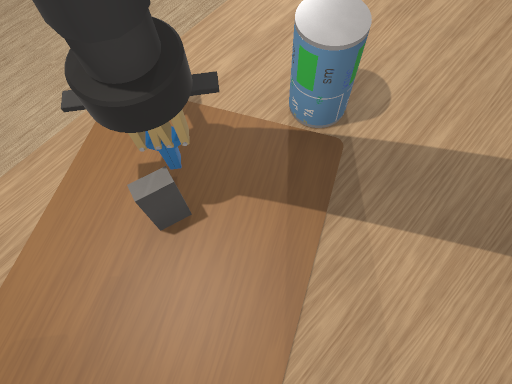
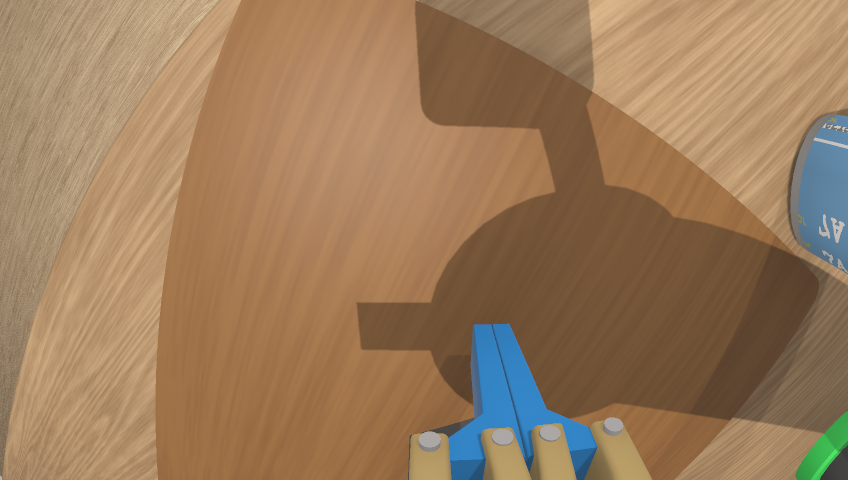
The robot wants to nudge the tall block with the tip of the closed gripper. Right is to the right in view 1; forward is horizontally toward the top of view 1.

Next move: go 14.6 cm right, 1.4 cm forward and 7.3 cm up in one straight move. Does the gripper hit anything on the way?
No.
